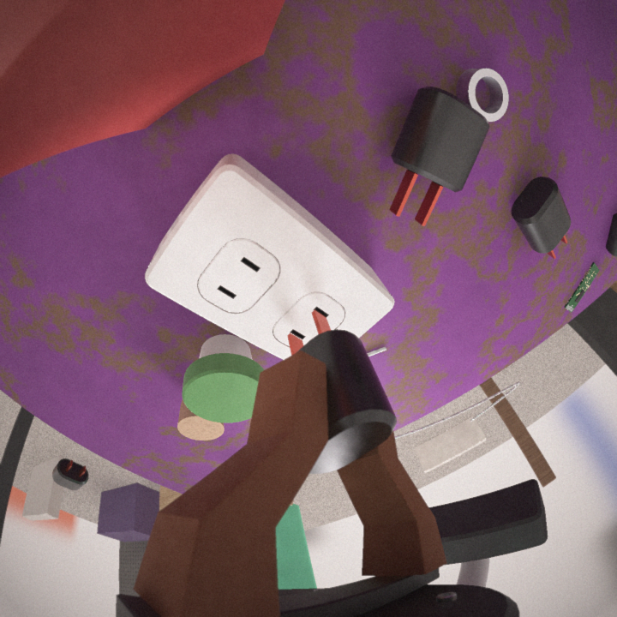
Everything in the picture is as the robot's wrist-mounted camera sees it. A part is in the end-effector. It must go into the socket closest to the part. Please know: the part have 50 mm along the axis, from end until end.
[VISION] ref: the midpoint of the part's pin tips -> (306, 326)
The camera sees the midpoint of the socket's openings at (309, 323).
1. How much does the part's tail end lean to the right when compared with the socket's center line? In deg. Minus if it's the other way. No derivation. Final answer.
-1

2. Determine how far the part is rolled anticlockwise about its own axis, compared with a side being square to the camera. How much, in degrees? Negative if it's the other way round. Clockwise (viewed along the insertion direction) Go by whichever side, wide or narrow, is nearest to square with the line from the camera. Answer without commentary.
34

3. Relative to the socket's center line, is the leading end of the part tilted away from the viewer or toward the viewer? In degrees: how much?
1 deg away

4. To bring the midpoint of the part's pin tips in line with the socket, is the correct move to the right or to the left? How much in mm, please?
1.2 mm right

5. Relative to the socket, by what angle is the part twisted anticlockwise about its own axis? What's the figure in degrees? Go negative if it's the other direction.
0

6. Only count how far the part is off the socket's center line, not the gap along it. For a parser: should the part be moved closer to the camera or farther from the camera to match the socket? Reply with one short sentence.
It should be moved farther from the camera.

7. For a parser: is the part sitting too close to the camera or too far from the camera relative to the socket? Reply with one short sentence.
It is too close to the camera.

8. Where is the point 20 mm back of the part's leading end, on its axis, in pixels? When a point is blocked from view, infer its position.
(318, 366)

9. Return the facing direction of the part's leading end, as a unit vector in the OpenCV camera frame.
[-0.18, -0.58, 0.79]

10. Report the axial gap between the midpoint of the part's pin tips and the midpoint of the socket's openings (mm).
2.8

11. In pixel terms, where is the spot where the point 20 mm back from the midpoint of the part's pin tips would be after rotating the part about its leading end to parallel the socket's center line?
(318, 366)

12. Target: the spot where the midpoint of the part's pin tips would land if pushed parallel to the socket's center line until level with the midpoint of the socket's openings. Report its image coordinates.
(305, 321)
